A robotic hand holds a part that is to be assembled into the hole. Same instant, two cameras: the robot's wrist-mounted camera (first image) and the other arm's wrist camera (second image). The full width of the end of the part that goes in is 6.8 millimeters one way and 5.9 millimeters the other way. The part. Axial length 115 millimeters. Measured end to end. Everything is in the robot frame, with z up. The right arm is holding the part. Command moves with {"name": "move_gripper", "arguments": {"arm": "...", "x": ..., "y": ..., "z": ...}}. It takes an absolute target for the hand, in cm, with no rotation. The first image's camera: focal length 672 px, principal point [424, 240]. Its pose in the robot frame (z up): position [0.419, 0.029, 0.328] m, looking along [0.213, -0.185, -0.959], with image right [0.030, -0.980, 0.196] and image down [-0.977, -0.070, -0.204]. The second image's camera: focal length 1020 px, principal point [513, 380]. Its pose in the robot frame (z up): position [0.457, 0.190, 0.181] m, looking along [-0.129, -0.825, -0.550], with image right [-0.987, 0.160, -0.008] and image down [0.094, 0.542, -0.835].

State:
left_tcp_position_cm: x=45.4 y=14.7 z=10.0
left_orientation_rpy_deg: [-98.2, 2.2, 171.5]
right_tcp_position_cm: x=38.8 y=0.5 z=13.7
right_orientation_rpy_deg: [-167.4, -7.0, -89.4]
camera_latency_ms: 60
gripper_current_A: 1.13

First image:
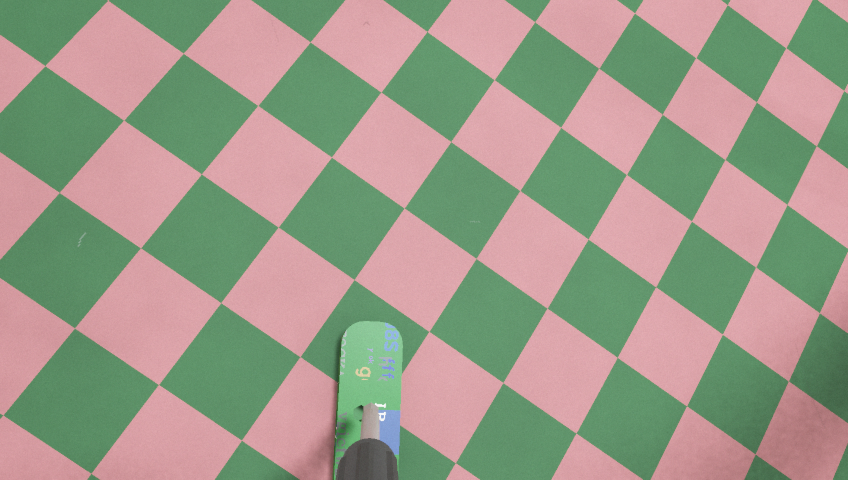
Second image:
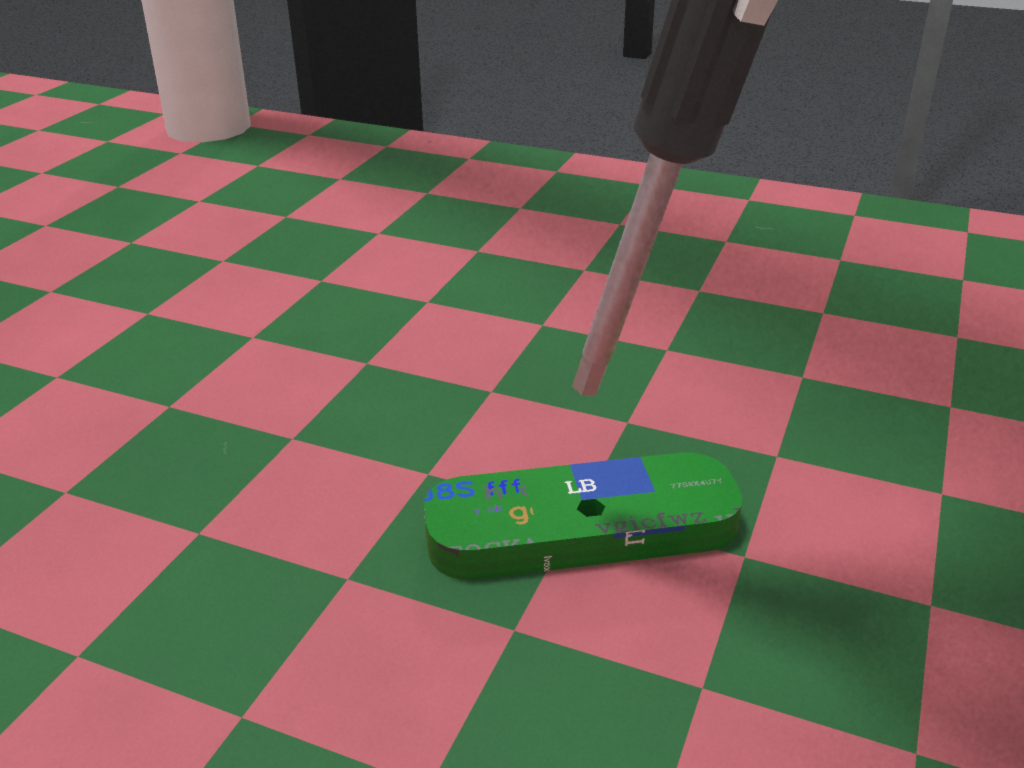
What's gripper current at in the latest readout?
1.13 A
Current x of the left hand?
45.4 cm
